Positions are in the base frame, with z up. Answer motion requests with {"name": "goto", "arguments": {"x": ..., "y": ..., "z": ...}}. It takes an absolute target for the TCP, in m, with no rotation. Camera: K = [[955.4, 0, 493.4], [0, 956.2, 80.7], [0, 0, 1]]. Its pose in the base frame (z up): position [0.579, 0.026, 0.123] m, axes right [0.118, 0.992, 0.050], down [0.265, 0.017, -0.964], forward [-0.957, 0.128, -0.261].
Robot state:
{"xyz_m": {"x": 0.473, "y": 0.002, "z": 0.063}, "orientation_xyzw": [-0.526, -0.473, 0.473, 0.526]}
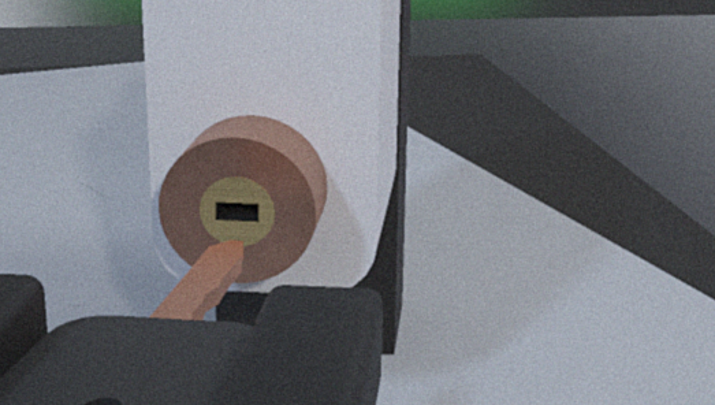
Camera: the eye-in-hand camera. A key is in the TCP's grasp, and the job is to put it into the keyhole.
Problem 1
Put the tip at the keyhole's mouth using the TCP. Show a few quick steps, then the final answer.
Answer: Now at {"x": 0.473, "y": 0.002, "z": 0.063}
Move by {"x": -0.015, "y": -0.002, "z": 0.000}
x: 0.473 - 0.015 = 0.458
y: 0.002 - 0.002 = 0.000
z: 0.063 + 0.000 = 0.063
Answer: {"name": "goto", "arguments": {"x": 0.458, "y": 0.000, "z": 0.063}}
